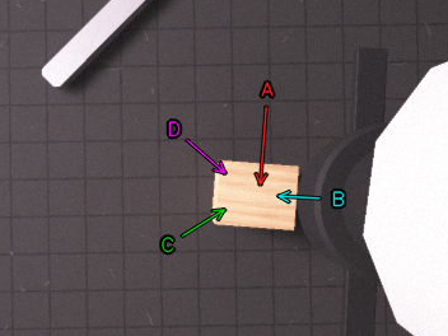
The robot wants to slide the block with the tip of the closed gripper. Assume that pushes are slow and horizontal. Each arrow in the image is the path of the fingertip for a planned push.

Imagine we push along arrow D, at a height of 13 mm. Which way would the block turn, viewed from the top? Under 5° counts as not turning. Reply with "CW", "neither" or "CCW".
neither
